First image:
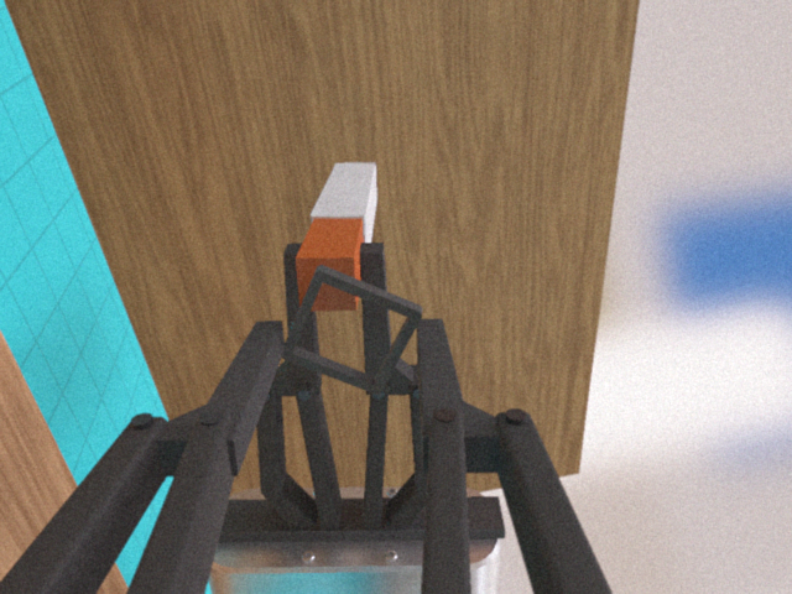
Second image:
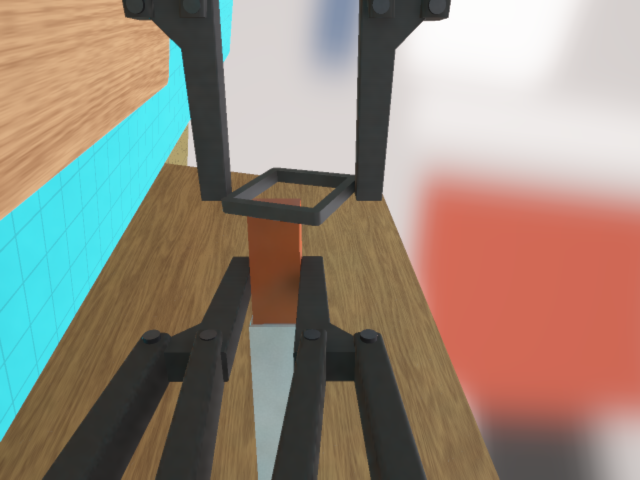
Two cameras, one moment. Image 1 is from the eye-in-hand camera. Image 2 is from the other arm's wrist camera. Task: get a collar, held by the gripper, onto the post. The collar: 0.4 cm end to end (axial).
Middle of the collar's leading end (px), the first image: (351, 328)
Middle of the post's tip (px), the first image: (326, 284)
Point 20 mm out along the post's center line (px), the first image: (318, 312)
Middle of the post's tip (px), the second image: (275, 205)
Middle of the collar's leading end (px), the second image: (293, 199)
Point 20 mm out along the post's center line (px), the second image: (273, 147)
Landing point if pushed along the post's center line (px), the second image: (294, 215)
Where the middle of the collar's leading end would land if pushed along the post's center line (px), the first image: (352, 320)
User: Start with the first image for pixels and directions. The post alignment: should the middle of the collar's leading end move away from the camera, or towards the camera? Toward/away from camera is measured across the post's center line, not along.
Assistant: Towards
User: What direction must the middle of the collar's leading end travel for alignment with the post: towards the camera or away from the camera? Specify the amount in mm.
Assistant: Towards, 10.0 mm
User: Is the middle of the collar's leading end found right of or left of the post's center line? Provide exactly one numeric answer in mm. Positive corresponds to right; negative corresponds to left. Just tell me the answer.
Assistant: +10.2
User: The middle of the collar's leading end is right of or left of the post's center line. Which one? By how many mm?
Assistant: Right, 10.2 mm
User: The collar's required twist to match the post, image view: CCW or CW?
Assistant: CCW
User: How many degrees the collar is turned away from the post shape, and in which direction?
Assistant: 25° clockwise
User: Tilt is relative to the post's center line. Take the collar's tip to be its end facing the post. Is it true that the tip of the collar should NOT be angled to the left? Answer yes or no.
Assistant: no
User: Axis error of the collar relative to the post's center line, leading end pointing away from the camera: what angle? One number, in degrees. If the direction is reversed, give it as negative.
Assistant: -6
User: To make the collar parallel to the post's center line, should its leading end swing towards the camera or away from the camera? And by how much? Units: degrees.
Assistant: Away, 6 degrees
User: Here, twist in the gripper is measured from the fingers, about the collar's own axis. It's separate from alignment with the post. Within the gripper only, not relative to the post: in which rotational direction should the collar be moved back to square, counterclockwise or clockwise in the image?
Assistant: Counterclockwise
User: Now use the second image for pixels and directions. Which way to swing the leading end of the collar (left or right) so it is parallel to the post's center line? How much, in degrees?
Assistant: Left, 4 degrees
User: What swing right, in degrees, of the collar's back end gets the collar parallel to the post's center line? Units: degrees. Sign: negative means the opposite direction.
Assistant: +4
